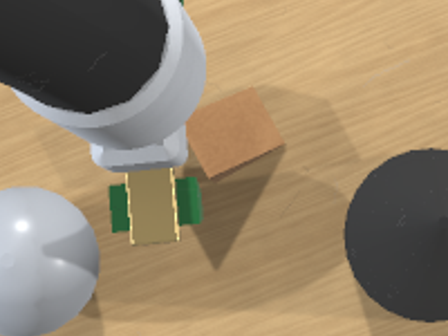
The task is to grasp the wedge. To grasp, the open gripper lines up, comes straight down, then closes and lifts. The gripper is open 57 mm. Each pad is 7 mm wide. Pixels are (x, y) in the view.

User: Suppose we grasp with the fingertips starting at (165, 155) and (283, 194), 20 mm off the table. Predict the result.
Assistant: It slips out as the fingers close.
